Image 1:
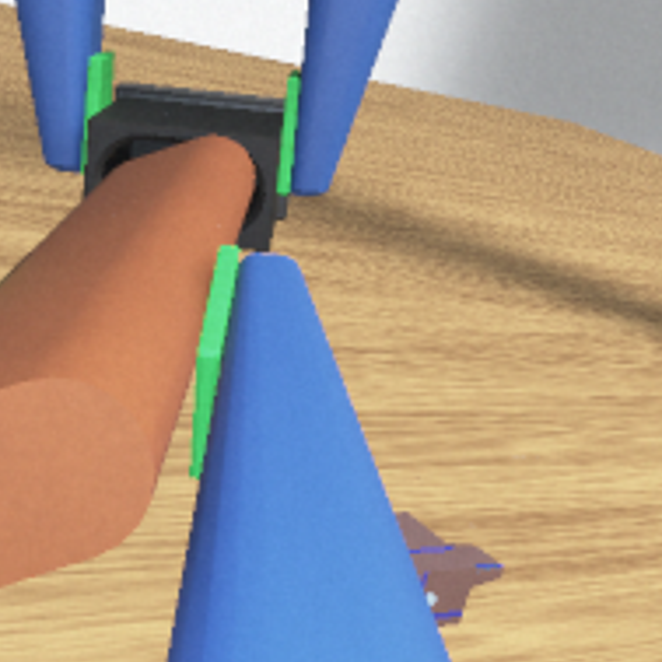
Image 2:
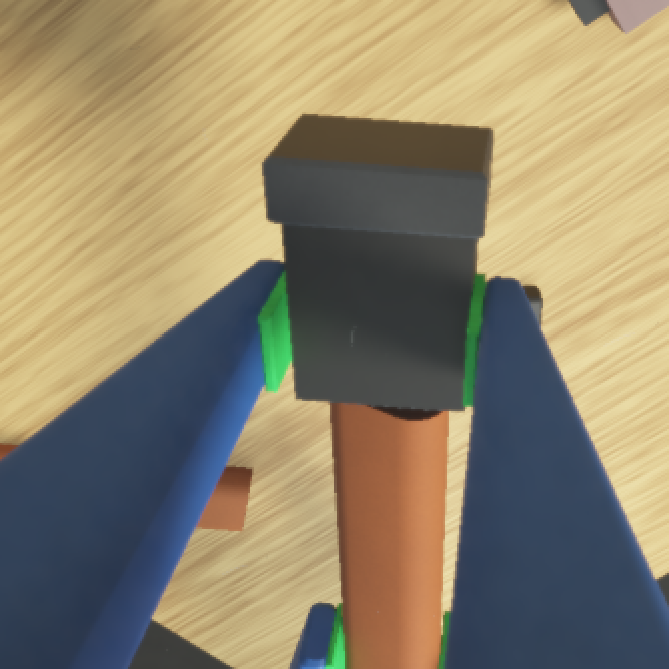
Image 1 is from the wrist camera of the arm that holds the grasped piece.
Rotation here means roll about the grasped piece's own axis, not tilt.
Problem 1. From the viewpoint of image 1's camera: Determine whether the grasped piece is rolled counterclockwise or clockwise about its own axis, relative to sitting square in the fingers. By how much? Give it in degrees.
Counterclockwise, 25°

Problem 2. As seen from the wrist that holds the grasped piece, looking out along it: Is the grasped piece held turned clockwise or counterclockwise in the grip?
Counterclockwise

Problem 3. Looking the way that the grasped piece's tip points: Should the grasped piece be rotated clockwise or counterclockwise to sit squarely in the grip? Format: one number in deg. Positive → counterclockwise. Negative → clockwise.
-25

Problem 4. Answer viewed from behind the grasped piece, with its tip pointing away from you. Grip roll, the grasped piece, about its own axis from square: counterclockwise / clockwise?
Counterclockwise
